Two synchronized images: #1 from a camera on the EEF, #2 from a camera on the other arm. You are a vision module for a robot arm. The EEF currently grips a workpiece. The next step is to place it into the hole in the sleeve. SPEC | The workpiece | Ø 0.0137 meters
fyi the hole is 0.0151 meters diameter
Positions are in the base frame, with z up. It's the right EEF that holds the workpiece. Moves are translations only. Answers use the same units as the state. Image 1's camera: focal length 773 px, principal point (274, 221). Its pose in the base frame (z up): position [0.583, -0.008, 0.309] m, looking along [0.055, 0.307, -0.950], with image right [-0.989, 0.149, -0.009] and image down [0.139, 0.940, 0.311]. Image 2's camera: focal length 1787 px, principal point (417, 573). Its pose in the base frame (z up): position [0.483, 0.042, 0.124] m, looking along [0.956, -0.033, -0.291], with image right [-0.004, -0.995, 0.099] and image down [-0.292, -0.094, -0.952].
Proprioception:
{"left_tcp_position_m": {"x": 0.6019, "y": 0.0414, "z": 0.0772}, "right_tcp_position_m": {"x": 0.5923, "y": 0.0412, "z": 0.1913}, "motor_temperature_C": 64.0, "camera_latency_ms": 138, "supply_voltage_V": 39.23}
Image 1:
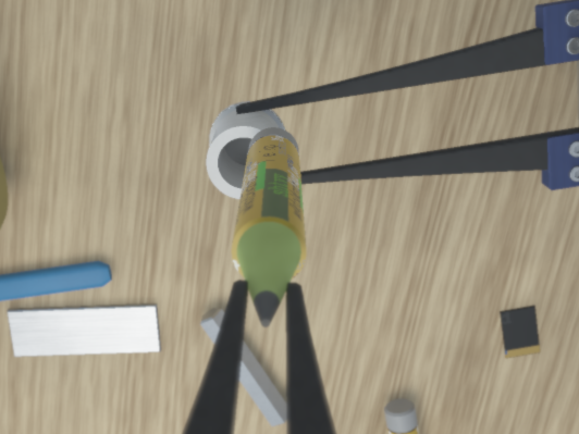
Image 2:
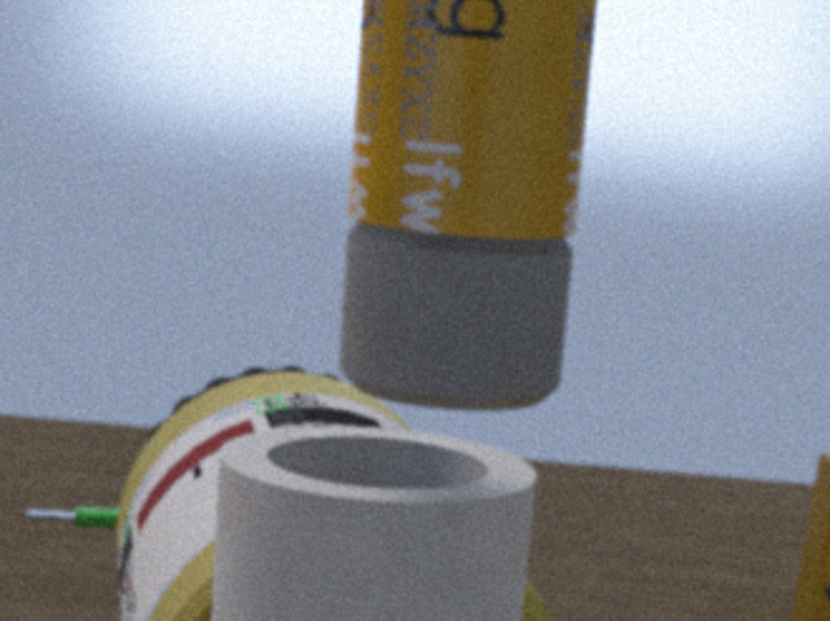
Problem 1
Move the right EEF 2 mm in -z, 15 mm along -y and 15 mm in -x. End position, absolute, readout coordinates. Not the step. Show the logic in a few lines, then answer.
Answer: Now at {"x": 0.5923, "y": 0.0412, "z": 0.1913}
Move by {"x": -0.0150, "y": -0.0150, "z": -0.0020}
x: 0.5923 - 0.0150 = 0.5773
y: 0.0412 - 0.0150 = 0.0262
z: 0.1913 - 0.0020 = 0.1893
Final answer: {"x": 0.5773, "y": 0.0262, "z": 0.1893}
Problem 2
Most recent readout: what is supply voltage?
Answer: 39.23 V
